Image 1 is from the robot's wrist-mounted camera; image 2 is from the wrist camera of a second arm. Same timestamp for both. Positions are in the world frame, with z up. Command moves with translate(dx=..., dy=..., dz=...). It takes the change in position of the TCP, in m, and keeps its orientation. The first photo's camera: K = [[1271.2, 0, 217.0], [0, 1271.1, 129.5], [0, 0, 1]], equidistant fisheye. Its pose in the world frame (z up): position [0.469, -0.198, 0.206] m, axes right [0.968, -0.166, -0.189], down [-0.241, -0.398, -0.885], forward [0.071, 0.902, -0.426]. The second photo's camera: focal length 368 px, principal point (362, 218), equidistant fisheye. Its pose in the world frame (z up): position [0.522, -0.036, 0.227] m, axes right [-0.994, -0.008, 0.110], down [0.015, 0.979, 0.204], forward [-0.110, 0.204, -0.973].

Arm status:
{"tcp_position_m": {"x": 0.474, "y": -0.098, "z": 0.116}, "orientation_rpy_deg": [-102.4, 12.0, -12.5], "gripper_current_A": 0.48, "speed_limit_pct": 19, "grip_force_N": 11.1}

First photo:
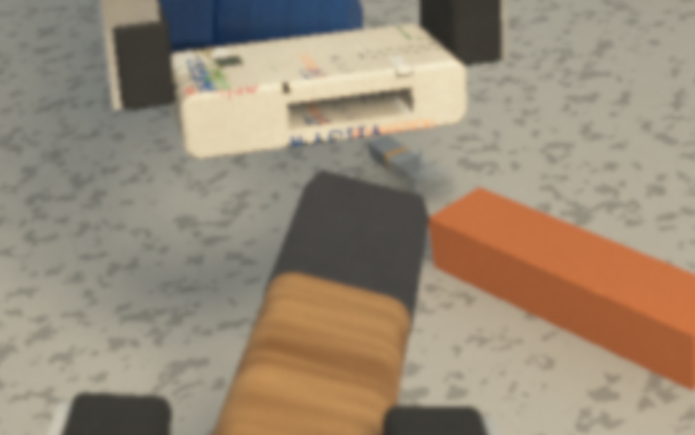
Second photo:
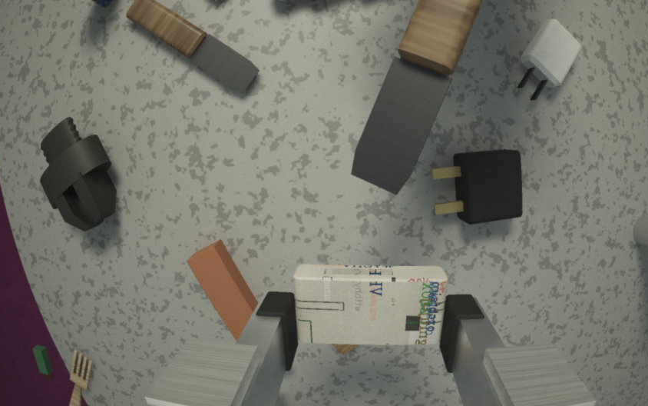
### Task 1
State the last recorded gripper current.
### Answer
0.48 A
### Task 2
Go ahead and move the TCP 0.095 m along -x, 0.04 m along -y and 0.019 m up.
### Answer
translate(dx=-0.095, dy=-0.040, dz=0.019)
